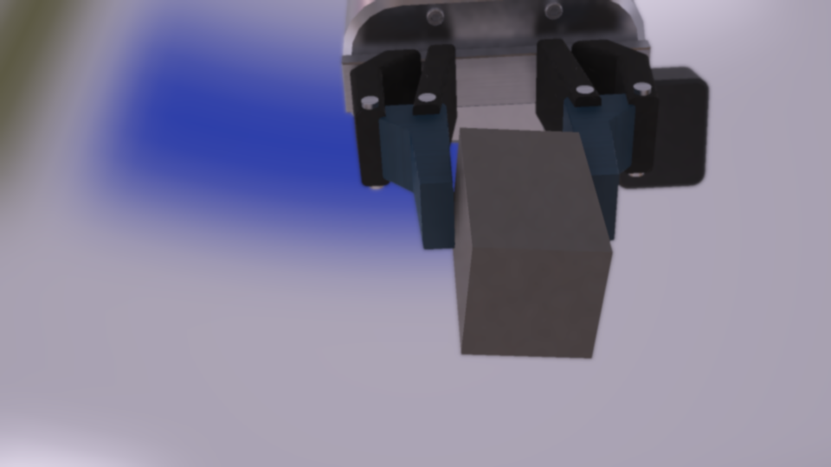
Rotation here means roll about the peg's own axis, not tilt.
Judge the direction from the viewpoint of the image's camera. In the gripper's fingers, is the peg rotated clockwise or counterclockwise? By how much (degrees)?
clockwise, 6°
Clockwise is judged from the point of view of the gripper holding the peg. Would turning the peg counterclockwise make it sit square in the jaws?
no
